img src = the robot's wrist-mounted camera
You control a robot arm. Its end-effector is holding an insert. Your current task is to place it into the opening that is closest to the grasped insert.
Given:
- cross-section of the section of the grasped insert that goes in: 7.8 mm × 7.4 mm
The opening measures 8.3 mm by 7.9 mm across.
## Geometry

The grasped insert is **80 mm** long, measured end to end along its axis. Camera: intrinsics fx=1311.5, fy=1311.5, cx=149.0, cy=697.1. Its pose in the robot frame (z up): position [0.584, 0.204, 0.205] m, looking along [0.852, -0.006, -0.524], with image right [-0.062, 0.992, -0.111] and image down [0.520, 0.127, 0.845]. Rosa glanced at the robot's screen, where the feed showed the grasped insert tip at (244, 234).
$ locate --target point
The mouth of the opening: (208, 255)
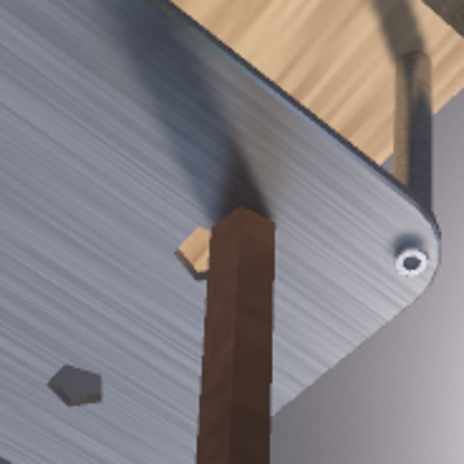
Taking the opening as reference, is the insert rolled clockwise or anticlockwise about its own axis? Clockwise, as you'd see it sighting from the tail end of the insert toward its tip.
Clockwise
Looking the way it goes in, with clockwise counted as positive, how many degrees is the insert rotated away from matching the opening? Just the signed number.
+9
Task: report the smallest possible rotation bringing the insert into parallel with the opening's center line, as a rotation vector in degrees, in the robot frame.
[3, 0, 0]
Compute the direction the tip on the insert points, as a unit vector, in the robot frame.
[0.00, -0.04, -1.00]
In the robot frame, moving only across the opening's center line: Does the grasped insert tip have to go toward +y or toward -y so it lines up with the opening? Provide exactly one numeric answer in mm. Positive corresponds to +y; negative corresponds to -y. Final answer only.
-3.9
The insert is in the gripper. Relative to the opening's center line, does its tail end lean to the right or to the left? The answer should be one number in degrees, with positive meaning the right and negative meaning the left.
3
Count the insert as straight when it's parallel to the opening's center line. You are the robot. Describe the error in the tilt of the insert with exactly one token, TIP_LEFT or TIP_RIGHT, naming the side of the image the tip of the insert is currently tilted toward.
TIP_LEFT
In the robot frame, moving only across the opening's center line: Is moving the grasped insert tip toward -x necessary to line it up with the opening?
No
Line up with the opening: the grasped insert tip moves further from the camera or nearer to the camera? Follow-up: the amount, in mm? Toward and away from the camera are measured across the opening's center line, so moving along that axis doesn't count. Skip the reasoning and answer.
Further, 4.0 mm
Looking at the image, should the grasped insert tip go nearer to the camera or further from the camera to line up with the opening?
Further
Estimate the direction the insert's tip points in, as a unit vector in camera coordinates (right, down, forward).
[0.07, -0.85, 0.53]
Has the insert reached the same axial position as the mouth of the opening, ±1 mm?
Yes
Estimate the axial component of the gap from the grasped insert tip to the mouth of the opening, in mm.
0.3 mm
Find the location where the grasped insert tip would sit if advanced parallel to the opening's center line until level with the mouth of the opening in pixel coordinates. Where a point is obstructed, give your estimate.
(244, 232)
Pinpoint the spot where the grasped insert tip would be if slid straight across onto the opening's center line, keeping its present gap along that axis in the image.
(208, 257)
